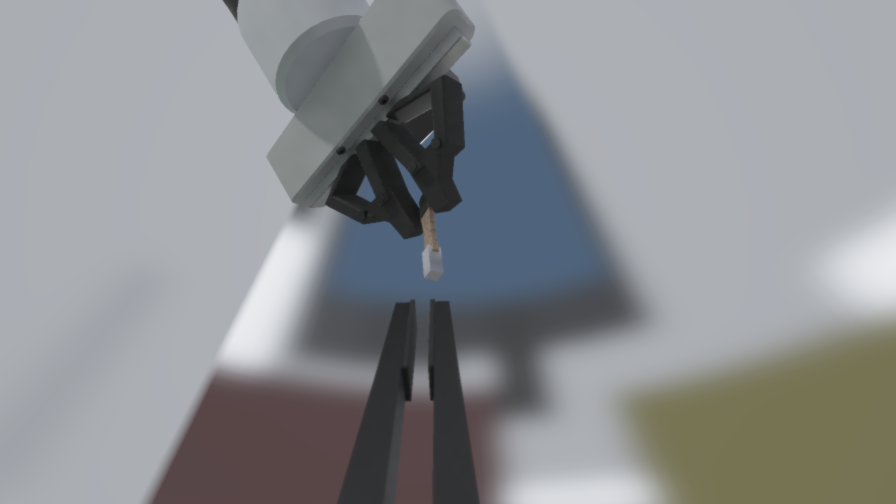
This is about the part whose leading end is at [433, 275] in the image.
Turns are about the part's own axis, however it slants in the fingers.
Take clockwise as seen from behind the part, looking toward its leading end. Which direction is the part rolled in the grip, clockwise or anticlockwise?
Clockwise

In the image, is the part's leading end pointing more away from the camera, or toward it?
Toward

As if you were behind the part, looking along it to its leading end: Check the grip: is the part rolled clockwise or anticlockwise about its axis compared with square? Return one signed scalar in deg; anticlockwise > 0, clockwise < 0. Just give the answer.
-17

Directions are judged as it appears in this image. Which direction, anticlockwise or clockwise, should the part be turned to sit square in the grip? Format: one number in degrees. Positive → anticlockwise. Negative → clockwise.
-17

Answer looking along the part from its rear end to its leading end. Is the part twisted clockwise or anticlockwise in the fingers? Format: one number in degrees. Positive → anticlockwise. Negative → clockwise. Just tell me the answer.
-17
